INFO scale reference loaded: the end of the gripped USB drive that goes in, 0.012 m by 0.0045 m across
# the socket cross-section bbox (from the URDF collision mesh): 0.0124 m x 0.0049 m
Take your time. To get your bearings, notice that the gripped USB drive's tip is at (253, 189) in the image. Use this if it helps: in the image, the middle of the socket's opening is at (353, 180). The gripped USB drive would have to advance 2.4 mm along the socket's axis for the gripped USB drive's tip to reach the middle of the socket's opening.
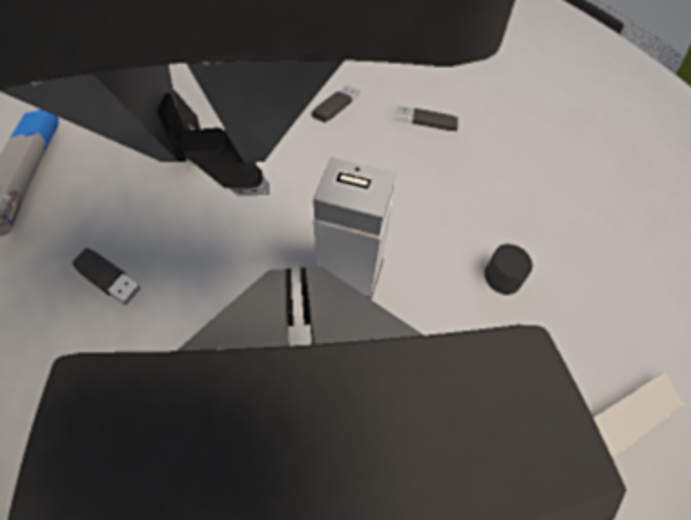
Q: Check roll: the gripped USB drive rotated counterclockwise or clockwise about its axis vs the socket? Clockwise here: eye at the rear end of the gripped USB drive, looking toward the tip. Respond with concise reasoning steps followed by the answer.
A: Across its tip, its midline runs from (253, 196) to (254, 183)
Matched to the socket, that would run from (251, 195) to (255, 183)
So it's rolled about 14° counterclockwise
So: counterclockwise

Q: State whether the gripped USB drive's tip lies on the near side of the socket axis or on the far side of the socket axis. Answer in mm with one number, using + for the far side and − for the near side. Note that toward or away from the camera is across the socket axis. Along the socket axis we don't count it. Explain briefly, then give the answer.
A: Tip at (253, 189), socket at (353, 180)
Gap along the axis ≈ 2.4 mm
Pushed straight in, it lands at (254, 193)
Its miss has a component of 2.0 px to the near side
Scale that way ≈ 2.25 px/mm
Offset = 2.0 / 2.25 = 0.9 mm
So: -0.9

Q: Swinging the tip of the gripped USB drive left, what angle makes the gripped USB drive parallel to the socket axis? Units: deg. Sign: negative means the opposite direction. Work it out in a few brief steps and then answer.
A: Tip at (253, 189)
30 mm back along its center line: (221, 158)
If it were straight, that would be at (237, 129)
The difference has a component of 17.6 px left
At about 3.39 px/mm, that's 17.6 / 3.39 = 5.2 mm
Its rear end leans asin(5.2 / 30) = 10° that way, so its tip points right
So: 10

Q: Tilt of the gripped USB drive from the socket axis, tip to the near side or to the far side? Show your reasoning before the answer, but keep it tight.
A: Tip at (253, 189)
30 mm back along its center line: (221, 158)
If it were straight, that would be at (237, 129)
The difference has a component of 21.9 px to the near side
At about 2.49 px/mm, that's 21.9 / 2.49 = 8.8 mm
Its rear end leans asin(8.8 / 30) = 17° that way, so its tip points to the far side
So: far side

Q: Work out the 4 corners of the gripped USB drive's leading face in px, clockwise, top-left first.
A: (238, 184), (270, 183), (269, 195), (237, 196)

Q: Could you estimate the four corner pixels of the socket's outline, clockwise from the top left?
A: (338, 171), (372, 179), (368, 190), (334, 181)

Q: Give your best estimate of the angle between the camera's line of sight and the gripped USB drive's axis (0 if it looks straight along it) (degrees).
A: 26

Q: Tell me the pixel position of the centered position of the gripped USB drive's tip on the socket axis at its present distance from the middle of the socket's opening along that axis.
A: (353, 176)

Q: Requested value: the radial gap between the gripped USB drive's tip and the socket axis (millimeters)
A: 35.3
